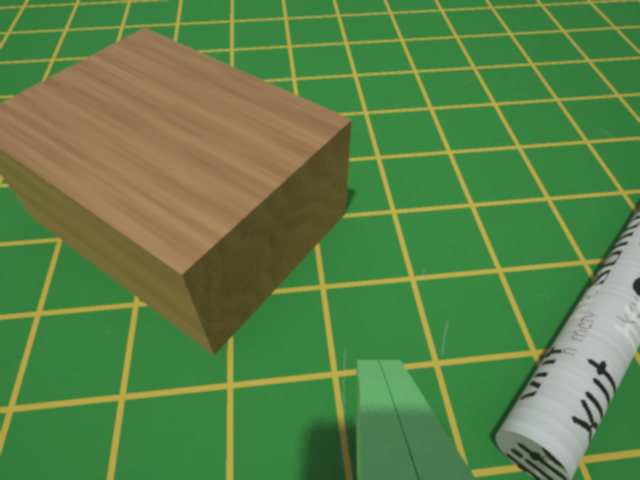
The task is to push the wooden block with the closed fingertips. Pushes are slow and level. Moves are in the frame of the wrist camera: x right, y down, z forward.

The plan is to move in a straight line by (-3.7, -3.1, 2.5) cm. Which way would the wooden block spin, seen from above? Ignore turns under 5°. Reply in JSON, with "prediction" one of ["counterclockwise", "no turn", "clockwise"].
{"prediction": "no turn"}
